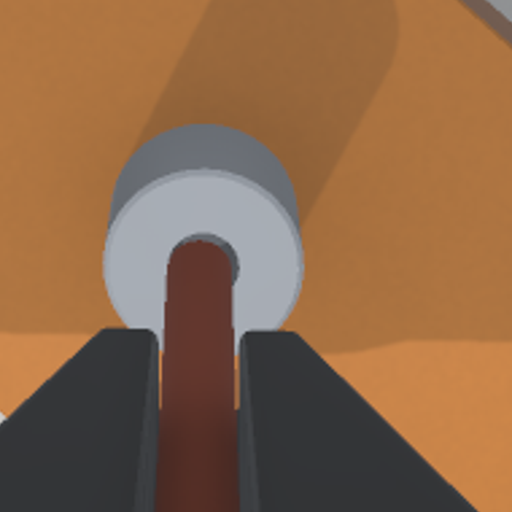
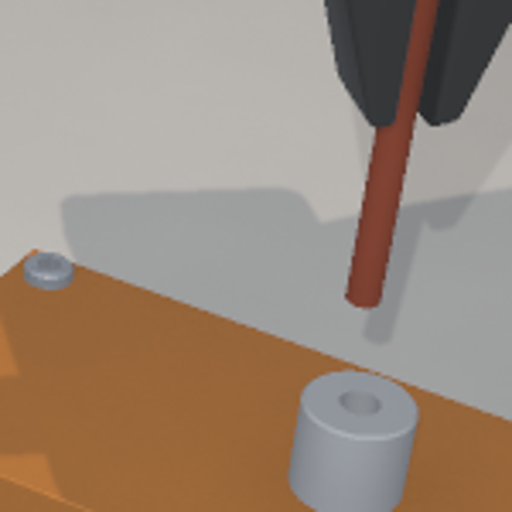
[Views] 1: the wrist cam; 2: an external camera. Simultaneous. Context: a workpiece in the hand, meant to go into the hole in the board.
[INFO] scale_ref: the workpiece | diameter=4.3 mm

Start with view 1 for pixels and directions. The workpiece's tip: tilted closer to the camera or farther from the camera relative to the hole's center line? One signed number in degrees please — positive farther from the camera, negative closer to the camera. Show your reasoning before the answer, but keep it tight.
If it were straight, the workpiece would be seen about 19° from end-on
It's seen about 21° from end-on
Its rear end leans 21 - 19 = 2° farther from the camera, so its tip points closer to the camera
So: -2
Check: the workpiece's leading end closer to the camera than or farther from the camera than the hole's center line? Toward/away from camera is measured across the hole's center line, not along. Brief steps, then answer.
View 1: tip at (199, 271), hole at (203, 267)
View 2: tip at (363, 298), hole at (360, 402)
Let g be the gap along the axis, d the offset away from view 1's camera, and s the offset to the right in view 1
s ≈ -0.3 mm
In view 1 it looks 0.3 mm out along the axis: 0.33 g + 0.94 d = 0.3
In view 2 it looks 12.3 mm out along the axis: 0.83 g - 0.51 d + 0.23 s = 12.3
Solving: g = 12.4 mm, d = -4.0 mm
So: closer
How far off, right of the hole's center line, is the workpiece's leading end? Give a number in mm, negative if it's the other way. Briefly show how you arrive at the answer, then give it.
Tip at (199, 271), hole at (203, 267)
Gap along the axis ≈ 12.4 mm
Pushed straight in, it lands at (199, 212)
Its miss has a component of 3.9 px left
Scale that way ≈ 14.09 px/mm
Offset = 3.9 / 14.09 = 0.3 mm
So: -0.3
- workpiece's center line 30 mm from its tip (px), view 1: (197, 477)
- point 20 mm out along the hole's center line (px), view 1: (202, 375)
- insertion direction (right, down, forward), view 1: [0.04, -0.18, 0.98]
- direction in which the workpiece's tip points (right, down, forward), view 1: [0.04, -0.20, 0.98]
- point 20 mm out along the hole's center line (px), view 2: (386, 262)
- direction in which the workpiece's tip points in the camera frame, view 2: [-0.11, 0.81, 0.58]
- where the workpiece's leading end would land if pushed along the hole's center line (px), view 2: (347, 383)
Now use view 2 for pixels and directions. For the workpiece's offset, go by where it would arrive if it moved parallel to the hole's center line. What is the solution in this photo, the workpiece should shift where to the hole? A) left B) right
B
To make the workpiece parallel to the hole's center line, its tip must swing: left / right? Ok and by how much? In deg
0°
